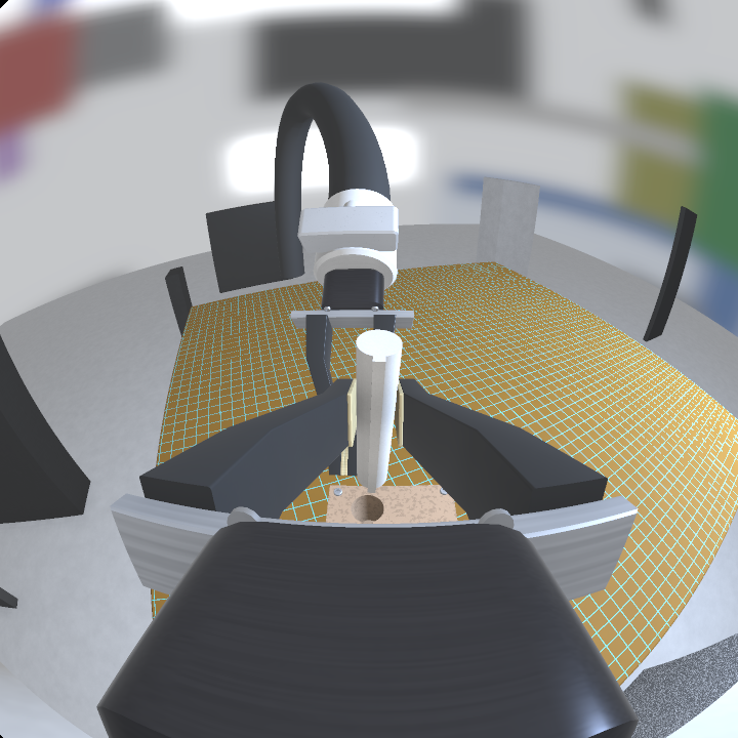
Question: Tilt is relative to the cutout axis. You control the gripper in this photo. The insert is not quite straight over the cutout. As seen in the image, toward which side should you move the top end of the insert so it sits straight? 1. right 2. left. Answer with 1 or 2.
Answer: 2

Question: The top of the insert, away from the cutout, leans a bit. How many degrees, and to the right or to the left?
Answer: 2° to the right

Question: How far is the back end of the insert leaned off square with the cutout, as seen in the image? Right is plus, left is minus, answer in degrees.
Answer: 2°

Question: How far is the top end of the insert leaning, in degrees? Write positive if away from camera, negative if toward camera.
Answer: -5°

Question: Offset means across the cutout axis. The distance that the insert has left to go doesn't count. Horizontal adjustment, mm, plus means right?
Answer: -3.4 mm

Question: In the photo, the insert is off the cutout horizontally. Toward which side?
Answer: The right side

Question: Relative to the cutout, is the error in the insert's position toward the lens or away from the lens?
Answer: Away from the lens
